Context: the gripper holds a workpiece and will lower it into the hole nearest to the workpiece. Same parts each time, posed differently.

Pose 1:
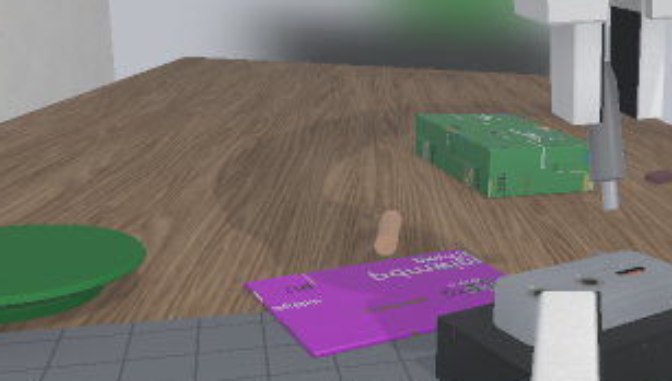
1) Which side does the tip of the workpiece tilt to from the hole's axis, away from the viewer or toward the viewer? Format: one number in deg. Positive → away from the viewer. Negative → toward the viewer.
-17

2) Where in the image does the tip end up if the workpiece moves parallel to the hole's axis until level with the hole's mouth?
(604,280)

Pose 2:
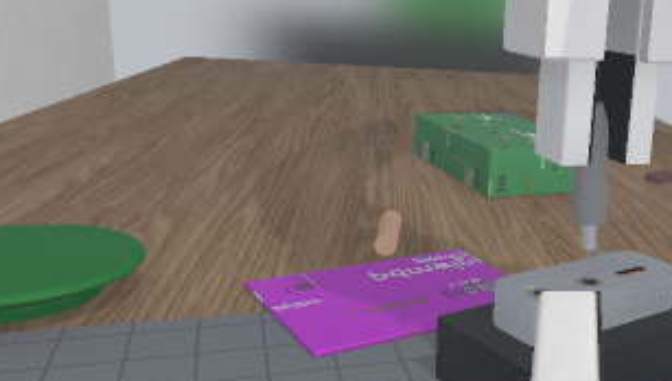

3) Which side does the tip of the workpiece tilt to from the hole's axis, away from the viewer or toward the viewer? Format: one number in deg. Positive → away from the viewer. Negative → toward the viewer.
+2

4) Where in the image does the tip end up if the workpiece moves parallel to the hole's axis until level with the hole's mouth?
(586,279)
